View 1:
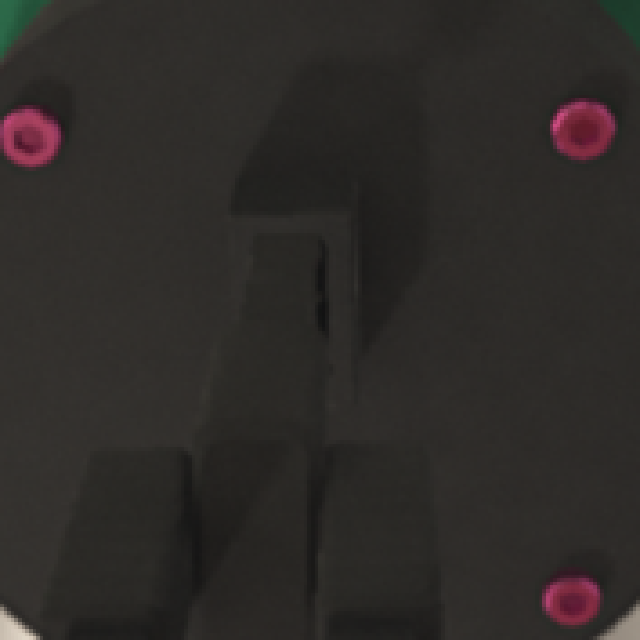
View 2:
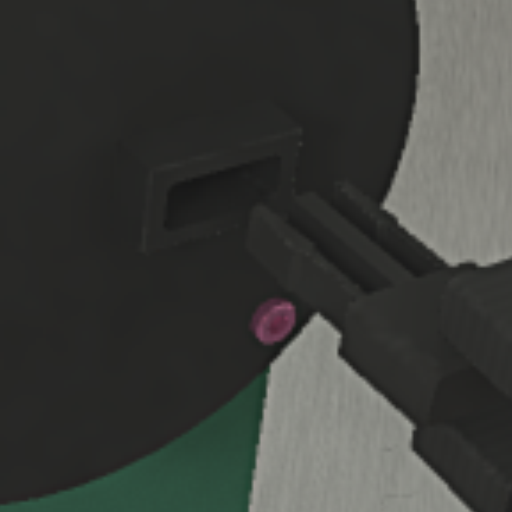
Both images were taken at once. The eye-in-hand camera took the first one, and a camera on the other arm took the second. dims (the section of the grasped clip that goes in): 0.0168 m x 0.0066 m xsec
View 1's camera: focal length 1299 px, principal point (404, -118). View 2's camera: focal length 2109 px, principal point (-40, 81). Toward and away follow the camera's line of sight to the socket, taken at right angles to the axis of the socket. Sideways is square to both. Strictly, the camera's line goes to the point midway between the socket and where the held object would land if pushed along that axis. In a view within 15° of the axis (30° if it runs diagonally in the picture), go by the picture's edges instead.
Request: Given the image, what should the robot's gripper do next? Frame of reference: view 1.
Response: Tilt the grasped clip's back end 3 deg away from the camera, pivoting on its leading end. Twist it 2 deg counterclockwise, as seen from its back end. Move the grasped clip 0.9 mm right and 5.8 mm away from the camera. Then guide it straight in.
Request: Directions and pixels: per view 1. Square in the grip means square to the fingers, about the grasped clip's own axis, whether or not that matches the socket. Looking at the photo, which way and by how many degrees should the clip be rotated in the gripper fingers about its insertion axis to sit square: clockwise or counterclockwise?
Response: counterclockwise, 2°
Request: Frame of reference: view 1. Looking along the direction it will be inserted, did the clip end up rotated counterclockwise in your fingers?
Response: No
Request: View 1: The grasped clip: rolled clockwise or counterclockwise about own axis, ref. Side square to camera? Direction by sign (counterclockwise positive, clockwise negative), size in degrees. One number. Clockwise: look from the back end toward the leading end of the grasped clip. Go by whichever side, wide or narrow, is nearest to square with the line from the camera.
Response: +6
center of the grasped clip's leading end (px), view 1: (286, 303)
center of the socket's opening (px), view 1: (293, 311)
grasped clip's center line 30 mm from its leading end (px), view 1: (262, 497)
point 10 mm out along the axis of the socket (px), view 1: (286, 367)
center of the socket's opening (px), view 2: (223, 192)
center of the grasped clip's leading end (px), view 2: (295, 213)
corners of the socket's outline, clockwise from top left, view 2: (168, 185), (282, 153), (276, 200), (163, 233)
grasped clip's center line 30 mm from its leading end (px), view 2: (454, 349)
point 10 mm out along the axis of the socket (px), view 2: (267, 234)
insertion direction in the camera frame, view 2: [-0.47, -0.48, 0.74]
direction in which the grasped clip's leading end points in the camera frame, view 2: [-0.51, -0.49, 0.71]
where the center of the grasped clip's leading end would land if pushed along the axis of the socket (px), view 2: (260, 182)
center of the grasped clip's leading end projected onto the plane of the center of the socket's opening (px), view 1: (292, 262)
